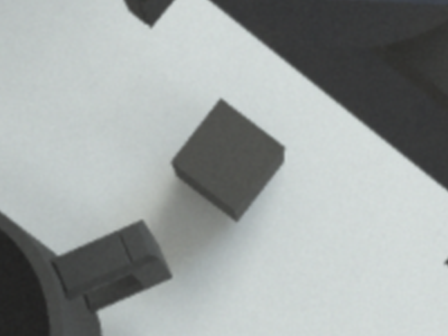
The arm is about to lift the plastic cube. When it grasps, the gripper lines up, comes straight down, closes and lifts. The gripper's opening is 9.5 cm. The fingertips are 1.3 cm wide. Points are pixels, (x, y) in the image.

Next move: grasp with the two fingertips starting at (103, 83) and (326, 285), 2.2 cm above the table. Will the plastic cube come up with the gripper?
Yes
